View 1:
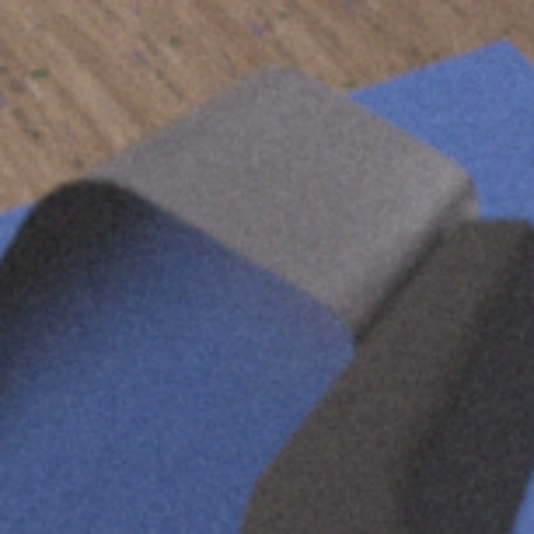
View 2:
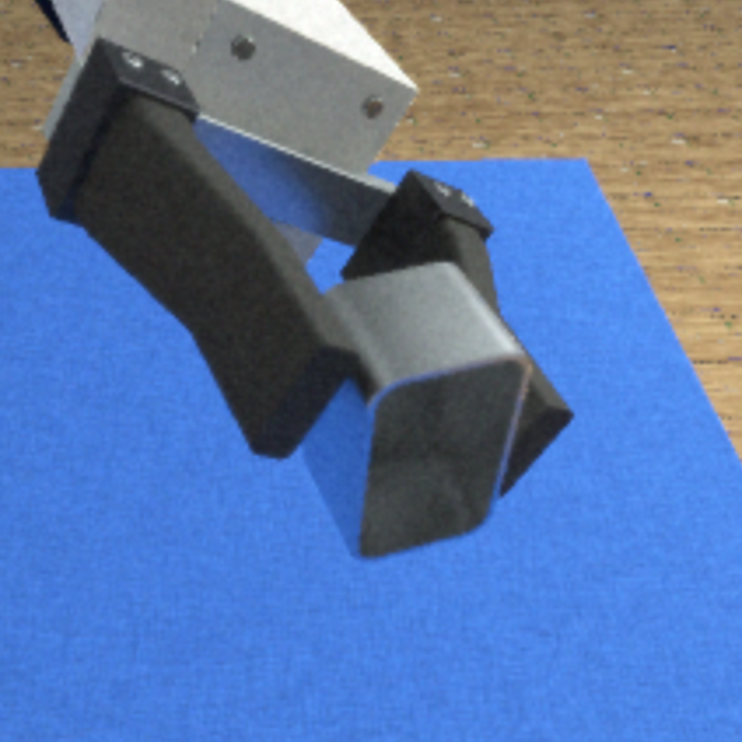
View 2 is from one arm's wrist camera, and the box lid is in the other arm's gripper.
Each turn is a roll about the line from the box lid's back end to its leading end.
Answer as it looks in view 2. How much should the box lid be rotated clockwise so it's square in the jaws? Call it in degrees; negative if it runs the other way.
31
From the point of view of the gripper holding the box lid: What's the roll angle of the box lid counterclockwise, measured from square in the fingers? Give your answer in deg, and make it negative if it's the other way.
-31
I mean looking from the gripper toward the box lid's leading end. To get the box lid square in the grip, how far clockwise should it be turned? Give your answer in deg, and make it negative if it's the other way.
-31
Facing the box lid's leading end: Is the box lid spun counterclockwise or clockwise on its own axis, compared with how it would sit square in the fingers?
Counterclockwise
